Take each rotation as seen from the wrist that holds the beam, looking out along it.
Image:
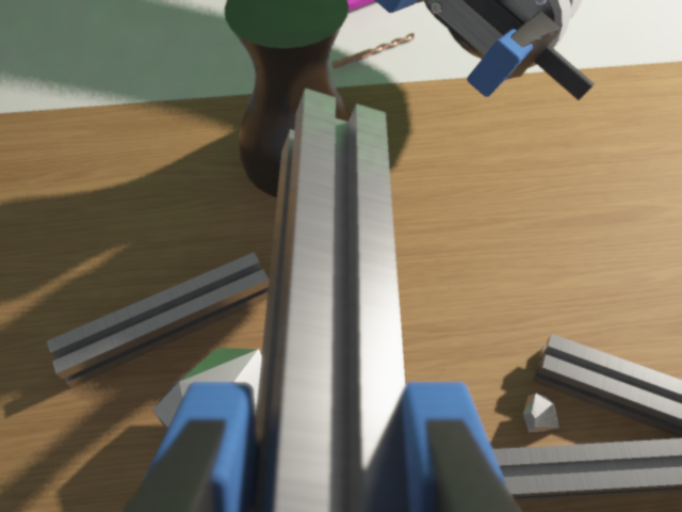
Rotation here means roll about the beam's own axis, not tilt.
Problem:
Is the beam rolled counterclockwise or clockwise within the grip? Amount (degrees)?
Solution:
20° clockwise
